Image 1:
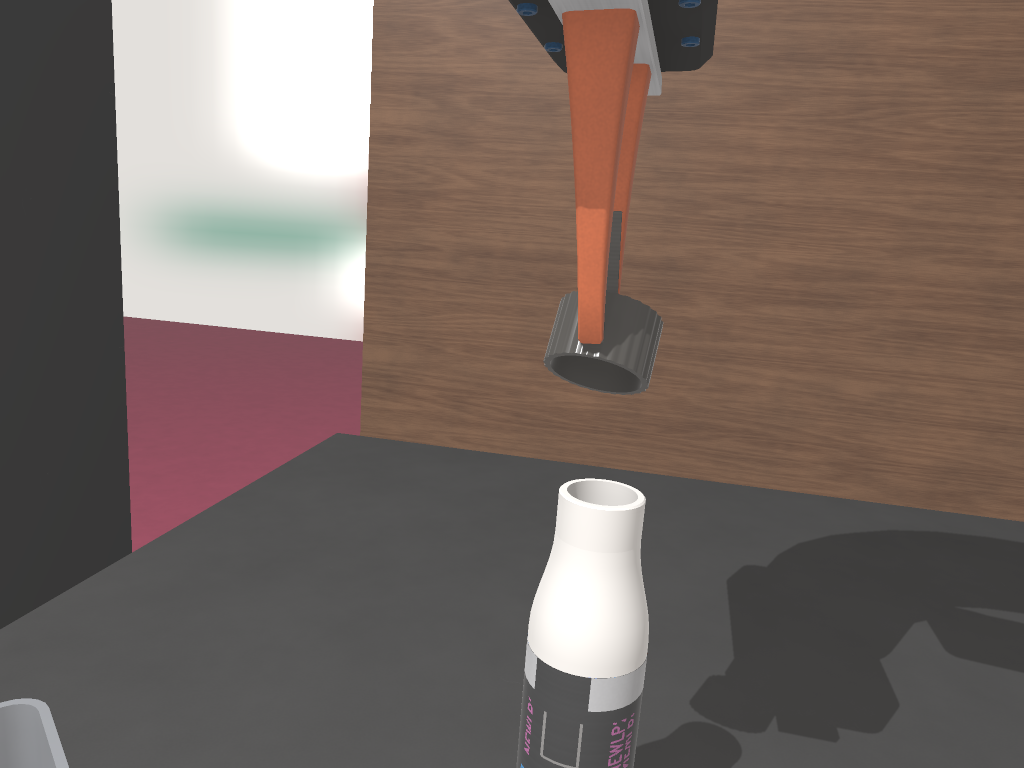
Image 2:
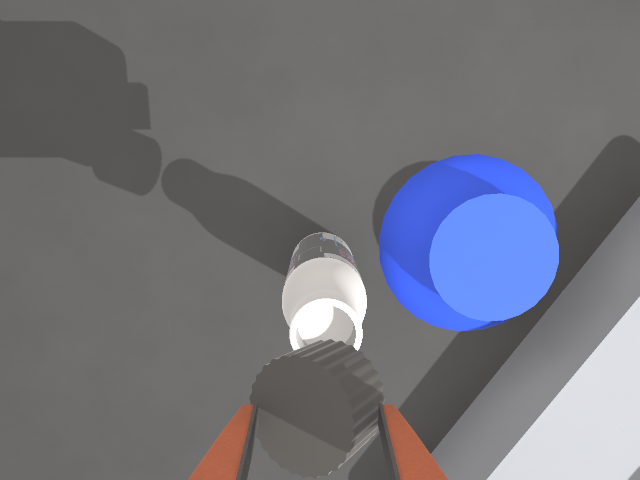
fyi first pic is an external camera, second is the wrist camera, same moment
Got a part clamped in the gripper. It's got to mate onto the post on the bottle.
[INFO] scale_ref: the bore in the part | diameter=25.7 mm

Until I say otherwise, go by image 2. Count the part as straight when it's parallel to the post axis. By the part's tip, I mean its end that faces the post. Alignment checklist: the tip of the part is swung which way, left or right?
right
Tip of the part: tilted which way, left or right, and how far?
29° to the right
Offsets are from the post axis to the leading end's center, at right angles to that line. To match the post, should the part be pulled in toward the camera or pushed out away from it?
Pulled in
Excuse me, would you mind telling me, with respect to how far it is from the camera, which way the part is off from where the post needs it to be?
Too far from the camera
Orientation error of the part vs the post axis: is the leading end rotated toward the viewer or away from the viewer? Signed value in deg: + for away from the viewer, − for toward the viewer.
+8
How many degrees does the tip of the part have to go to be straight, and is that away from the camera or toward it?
8°, toward the camera
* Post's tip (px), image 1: (602, 492)
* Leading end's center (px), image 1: (595, 374)
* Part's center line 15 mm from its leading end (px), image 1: (608, 325)
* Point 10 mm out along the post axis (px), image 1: (605, 459)
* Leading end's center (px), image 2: (334, 393)
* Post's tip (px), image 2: (326, 334)
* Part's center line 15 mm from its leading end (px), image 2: (306, 411)
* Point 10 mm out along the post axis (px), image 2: (326, 344)
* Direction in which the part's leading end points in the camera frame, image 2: [0.49, -0.04, 0.87]
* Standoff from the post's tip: 33.9 mm
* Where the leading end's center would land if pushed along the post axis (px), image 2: (331, 348)
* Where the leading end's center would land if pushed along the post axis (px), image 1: (583, 491)
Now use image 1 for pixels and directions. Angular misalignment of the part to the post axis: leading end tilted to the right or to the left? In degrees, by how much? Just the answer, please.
Left, 8°
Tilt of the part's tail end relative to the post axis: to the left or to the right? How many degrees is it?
Right, 8°
